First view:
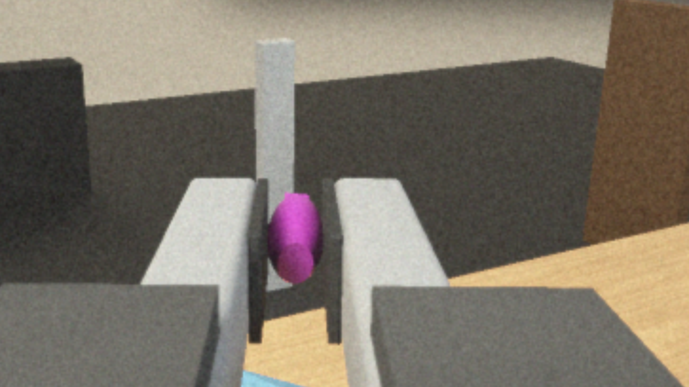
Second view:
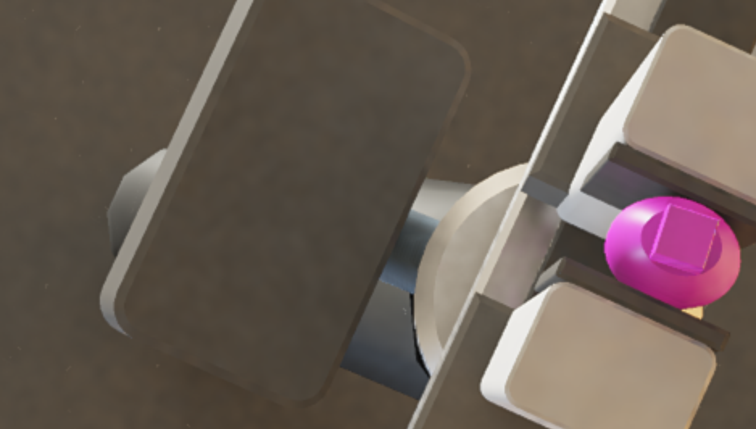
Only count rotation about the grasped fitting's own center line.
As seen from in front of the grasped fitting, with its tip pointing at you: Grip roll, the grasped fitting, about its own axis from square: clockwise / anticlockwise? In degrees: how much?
6° anticlockwise

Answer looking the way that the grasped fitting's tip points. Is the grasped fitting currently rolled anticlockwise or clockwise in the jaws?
Clockwise

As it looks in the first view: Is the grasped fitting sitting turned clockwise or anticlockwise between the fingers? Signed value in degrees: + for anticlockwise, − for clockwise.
-6
